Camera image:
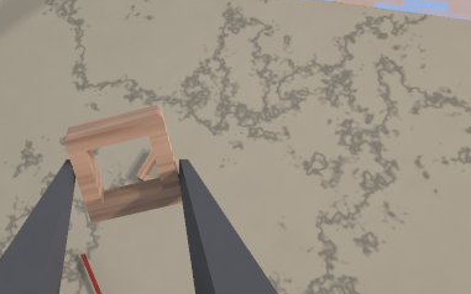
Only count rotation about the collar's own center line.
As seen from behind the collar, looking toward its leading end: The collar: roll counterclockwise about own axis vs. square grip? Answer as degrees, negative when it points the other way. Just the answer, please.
+15
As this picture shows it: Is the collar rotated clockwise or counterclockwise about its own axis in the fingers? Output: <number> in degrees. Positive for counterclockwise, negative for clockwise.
+15
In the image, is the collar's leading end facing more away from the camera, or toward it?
away
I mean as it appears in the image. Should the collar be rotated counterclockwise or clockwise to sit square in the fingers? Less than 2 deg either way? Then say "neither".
clockwise
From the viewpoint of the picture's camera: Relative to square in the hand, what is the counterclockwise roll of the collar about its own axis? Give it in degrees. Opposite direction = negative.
+15
